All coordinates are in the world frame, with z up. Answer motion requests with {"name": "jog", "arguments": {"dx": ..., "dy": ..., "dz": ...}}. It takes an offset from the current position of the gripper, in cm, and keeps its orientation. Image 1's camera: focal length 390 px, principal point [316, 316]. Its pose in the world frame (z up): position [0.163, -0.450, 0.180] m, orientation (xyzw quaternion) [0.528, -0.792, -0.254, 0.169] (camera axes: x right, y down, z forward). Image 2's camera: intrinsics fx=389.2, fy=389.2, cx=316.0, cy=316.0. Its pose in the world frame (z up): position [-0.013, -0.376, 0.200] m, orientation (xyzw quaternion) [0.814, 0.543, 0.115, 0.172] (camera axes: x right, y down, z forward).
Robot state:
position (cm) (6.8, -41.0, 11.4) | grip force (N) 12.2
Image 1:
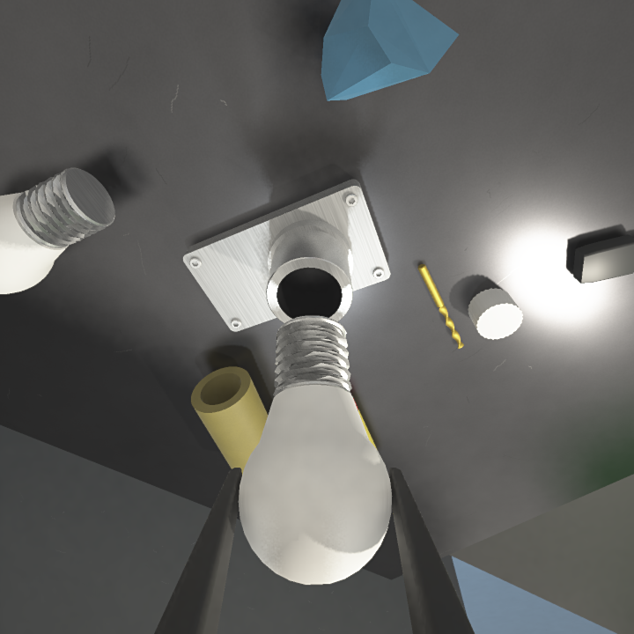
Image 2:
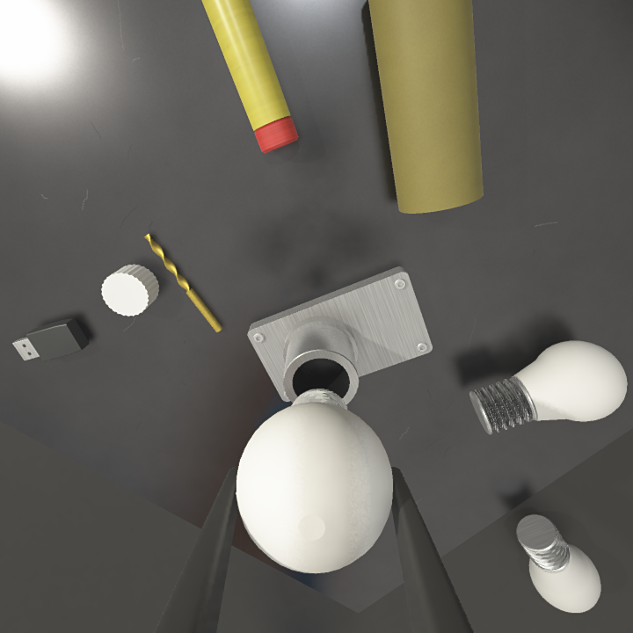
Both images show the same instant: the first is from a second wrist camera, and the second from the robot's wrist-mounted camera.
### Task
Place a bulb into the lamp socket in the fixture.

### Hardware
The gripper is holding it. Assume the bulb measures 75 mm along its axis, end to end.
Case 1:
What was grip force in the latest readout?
12.2 N
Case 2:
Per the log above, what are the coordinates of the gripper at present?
(6.8, -41.0, 11.4)
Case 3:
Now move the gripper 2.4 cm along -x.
{"name": "jog", "arguments": {"dx": -2.4, "dy": 0.0, "dz": 0.0}}
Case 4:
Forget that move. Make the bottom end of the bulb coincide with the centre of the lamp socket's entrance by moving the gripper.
{"name": "jog", "arguments": {"dx": 0.0, "dy": 0.1, "dz": -2.5}}
